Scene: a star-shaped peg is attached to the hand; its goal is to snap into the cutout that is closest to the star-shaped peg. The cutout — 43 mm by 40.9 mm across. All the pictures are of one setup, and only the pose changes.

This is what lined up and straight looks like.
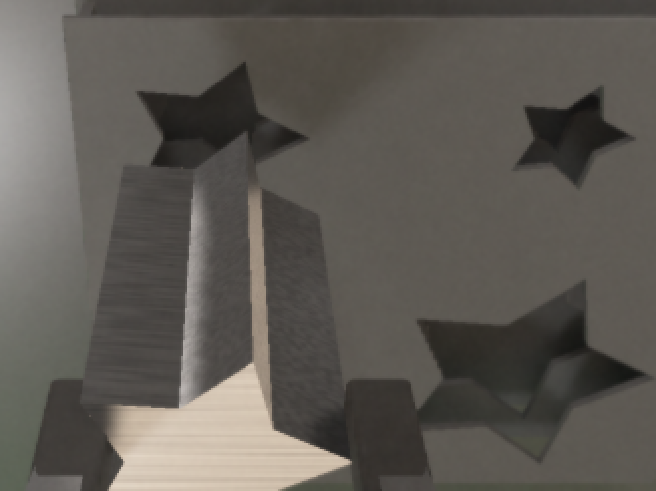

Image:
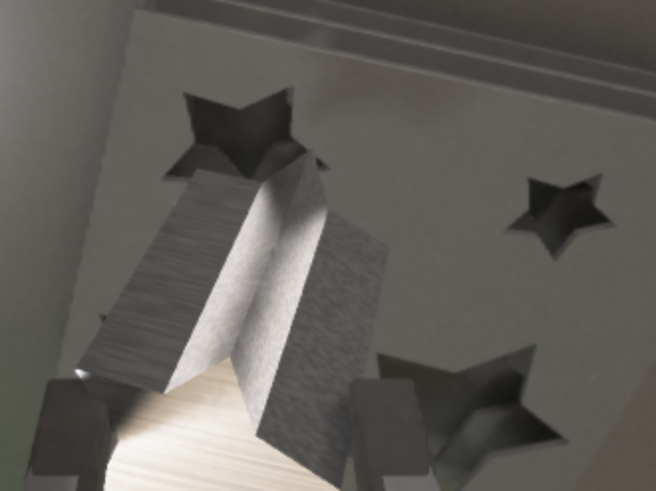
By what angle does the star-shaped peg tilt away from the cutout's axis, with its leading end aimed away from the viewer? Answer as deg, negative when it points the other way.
4
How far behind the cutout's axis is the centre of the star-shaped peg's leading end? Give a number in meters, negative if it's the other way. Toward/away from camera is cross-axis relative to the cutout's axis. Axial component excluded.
-0.004
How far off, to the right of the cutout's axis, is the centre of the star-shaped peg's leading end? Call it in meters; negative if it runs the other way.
0.008
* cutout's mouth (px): (243, 151)

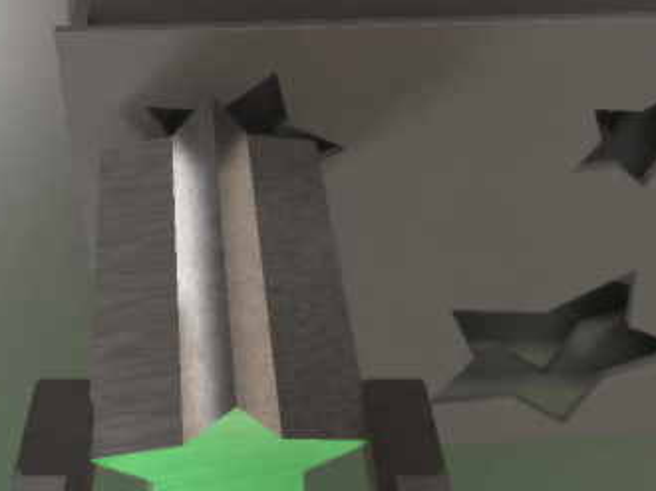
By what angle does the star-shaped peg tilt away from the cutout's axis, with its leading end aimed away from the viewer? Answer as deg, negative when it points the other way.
-6
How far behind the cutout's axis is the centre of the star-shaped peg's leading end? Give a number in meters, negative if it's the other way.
-0.001
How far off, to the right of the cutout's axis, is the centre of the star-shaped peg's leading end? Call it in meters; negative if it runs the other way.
-0.006
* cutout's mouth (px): (238, 152)

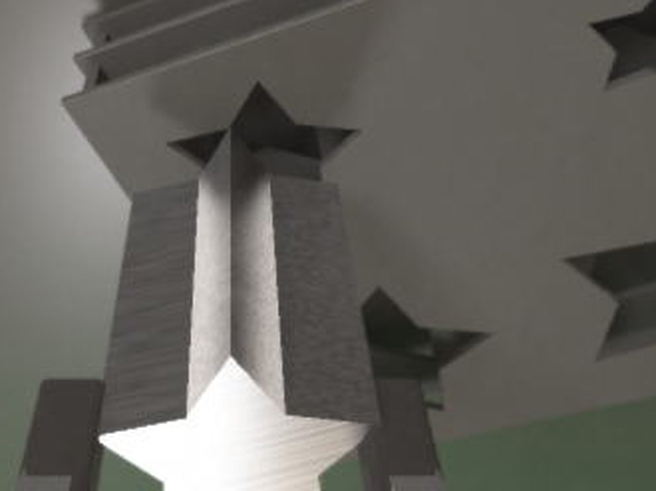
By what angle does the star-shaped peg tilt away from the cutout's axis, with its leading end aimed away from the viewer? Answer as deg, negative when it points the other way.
8
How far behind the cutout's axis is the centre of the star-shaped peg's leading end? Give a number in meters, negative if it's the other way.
0.002
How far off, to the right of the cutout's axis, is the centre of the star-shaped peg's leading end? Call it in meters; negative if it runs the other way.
-0.006
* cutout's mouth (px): (265, 160)

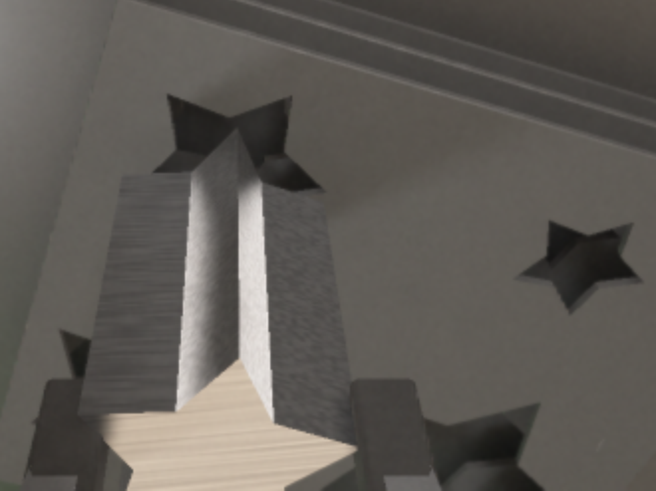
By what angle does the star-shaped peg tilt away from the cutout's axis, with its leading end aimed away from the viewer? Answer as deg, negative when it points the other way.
0
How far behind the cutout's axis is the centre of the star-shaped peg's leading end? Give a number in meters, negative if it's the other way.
0.003
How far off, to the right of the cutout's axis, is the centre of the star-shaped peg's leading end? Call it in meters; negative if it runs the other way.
-0.002
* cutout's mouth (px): (230, 165)

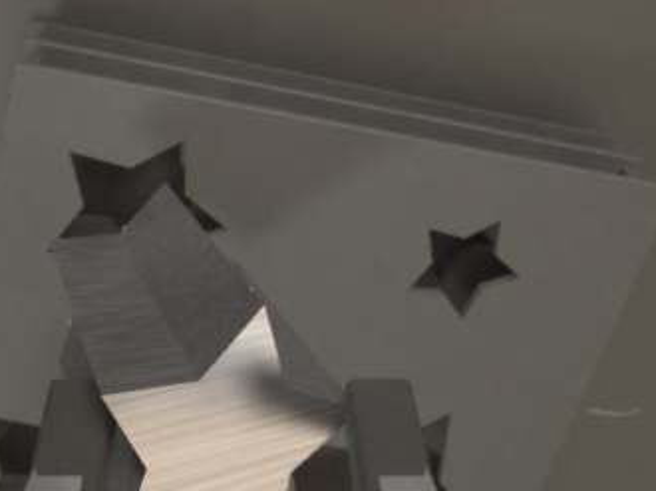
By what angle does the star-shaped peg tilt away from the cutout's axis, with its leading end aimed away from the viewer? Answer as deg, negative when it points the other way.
10
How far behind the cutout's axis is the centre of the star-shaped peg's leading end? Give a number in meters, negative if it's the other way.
0.003
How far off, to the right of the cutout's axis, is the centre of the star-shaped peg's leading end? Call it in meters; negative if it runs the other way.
0.000
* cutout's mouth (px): (135, 215)
